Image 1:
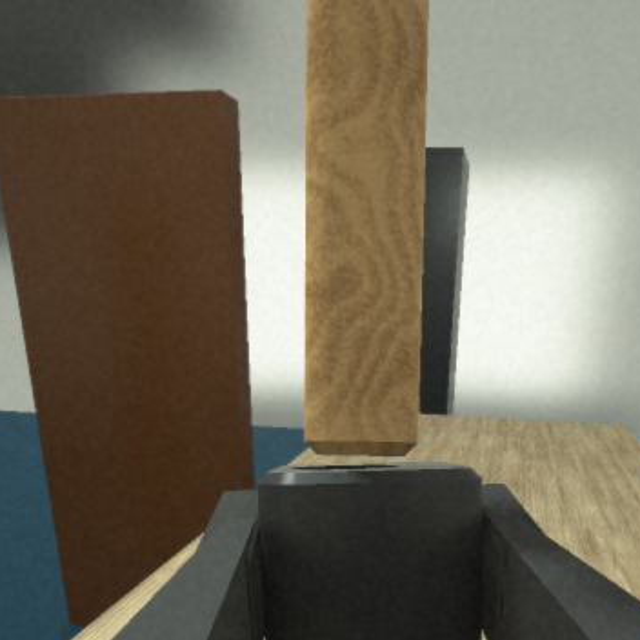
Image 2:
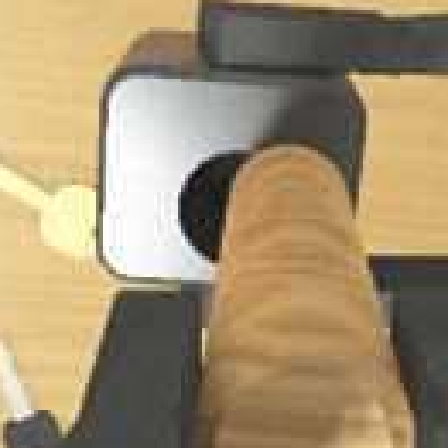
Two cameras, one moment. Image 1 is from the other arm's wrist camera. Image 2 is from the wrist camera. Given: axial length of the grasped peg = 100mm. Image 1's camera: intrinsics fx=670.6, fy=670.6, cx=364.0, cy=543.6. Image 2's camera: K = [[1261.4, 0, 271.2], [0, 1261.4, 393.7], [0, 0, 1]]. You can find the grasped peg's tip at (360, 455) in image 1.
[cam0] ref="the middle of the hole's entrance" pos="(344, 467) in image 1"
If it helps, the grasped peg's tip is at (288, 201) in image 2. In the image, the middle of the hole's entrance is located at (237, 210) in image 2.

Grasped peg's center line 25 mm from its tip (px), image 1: (363, 292)
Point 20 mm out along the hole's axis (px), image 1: (341, 346)
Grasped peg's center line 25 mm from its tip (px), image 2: (290, 238)
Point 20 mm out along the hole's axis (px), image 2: (236, 245)
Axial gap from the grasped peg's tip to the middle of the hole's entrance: 2 mm
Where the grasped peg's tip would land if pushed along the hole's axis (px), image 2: (287, 198)
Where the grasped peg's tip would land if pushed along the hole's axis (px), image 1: (361, 468)

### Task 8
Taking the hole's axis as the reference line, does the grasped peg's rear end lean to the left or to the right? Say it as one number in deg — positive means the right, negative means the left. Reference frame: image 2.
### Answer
-1

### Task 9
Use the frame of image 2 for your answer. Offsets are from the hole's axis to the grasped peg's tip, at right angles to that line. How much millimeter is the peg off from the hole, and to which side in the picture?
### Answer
8 mm to the right

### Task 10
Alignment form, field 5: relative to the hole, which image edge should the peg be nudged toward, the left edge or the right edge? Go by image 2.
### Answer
Left edge

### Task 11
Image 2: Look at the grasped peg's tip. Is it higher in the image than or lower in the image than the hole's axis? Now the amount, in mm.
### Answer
2 mm higher

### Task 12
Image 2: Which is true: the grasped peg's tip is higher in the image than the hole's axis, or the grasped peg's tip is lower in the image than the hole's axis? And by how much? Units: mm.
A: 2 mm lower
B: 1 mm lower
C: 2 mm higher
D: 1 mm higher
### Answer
C

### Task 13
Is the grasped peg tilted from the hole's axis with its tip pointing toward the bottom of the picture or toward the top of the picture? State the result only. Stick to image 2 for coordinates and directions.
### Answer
Down

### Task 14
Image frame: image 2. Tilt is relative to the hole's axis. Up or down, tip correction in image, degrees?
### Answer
Up 2°
